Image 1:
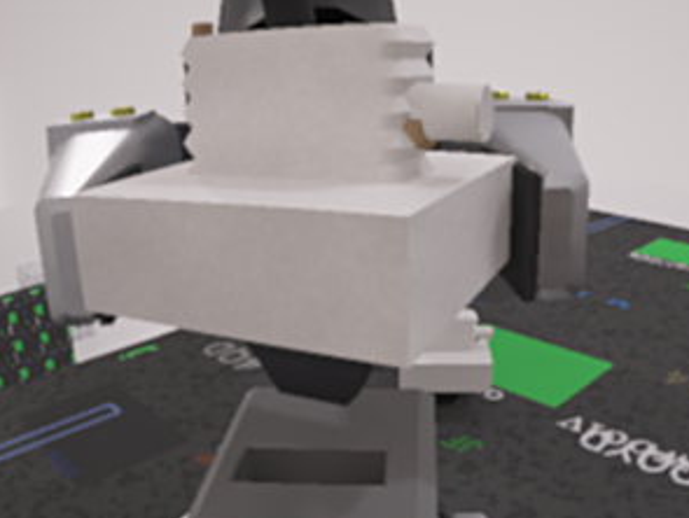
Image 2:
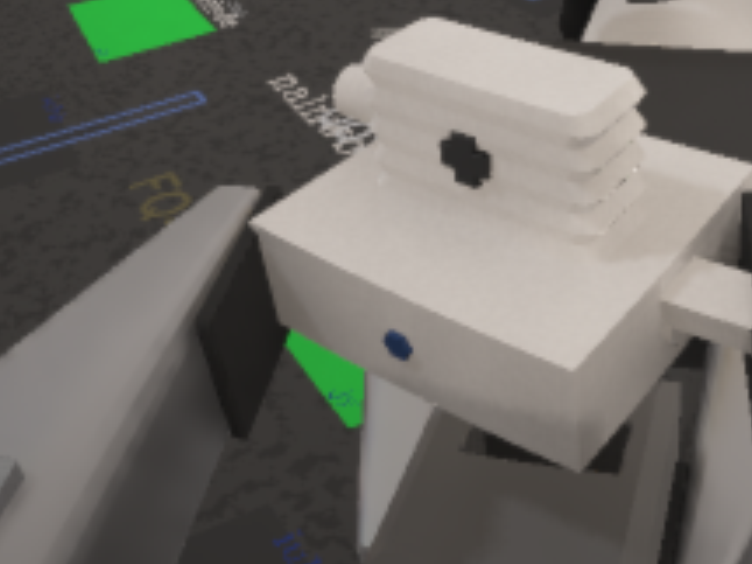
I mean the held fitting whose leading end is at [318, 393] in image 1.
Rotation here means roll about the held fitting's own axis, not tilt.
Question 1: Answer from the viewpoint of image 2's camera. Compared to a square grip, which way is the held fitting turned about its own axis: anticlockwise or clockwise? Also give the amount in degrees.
clockwise, 30°

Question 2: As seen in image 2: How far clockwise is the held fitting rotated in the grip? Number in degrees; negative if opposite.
30

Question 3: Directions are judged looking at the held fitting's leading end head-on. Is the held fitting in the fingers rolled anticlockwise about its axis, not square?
yes
